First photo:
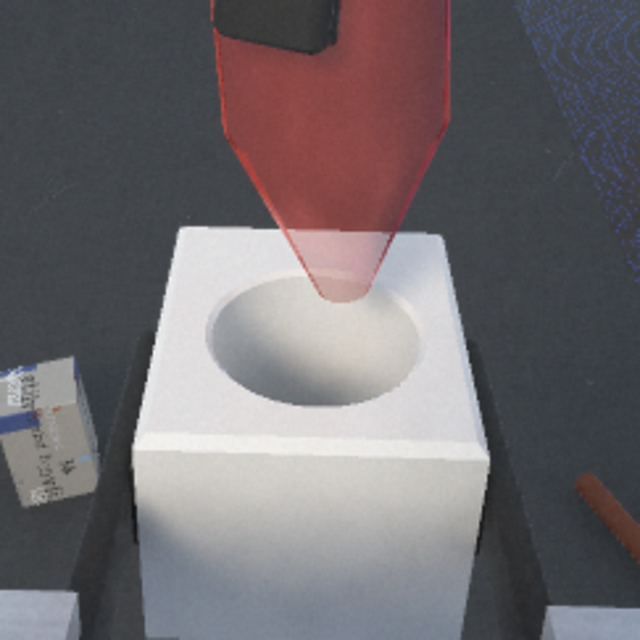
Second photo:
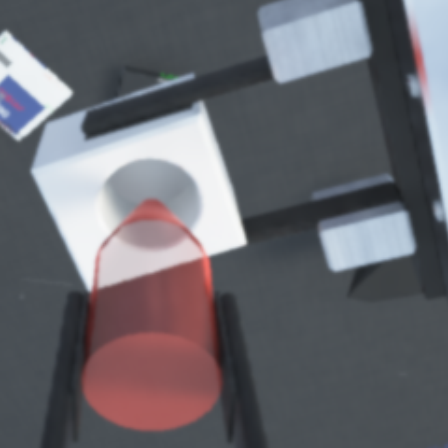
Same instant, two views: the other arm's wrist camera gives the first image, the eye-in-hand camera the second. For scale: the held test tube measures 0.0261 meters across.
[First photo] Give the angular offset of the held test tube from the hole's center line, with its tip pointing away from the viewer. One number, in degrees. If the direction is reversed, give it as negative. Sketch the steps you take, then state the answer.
Tip at (343, 288)
30 mm back along its center line: (333, 66)
If it were straight, that would be at (356, 70)
The difference has a component of 3.9 px away from the viewer
At about 3.5 px/mm, that's 3.9 / 3.5 = 1.1 mm
Its tail end leans asin(1.1 / 30) = 2° that way, so its tip points toward the viewer
Final answer: -2

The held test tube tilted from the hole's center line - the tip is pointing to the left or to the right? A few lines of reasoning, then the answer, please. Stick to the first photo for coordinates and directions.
Tip at (343, 288)
30 mm back along its center line: (333, 66)
If it were straight, that would be at (356, 70)
The difference has a component of 23.8 px to the left
At about 8.88 px/mm, that's 23.8 / 8.88 = 2.7 mm
Its tail end leans asin(2.7 / 30) = 5° that way, so its tip points to the right
Final answer: Right

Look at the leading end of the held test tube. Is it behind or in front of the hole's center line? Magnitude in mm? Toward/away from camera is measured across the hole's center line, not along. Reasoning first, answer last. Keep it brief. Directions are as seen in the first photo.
The first photo: tip at (343, 288), hole at (315, 331)
The second photo: tip at (151, 208), hole at (149, 205)
Let g be the gap along the axis, d the offset away from the first photo's camera, and s the offset to the right in the first photo
s ≈ 3.2 mm
In the first photo it looks 5.5 mm out along the axis: 0.79 g + 0.62 d - 0.01 s = 5.5
In the second photo it looks 0.5 mm across the axis (right is positive): -0.96 d - 0.27 s = 0.5
Solving: g = 8.1 mm, d = -1.4 mm
Final answer: 1.4 mm in front
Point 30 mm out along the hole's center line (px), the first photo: (325, 128)
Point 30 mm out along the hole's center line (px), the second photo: (150, 267)
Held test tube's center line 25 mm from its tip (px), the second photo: (151, 271)
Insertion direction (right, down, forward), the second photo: [0.00, -0.45, 0.90]
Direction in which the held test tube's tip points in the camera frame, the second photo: [0.01, -0.53, 0.85]
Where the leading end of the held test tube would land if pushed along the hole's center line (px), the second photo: (151, 194)
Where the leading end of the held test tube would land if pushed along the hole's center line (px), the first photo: (340, 339)

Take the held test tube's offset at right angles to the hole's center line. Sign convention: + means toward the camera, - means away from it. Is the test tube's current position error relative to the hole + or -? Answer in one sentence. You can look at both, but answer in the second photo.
The error is +.

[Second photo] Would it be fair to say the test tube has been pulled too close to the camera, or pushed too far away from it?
pulled
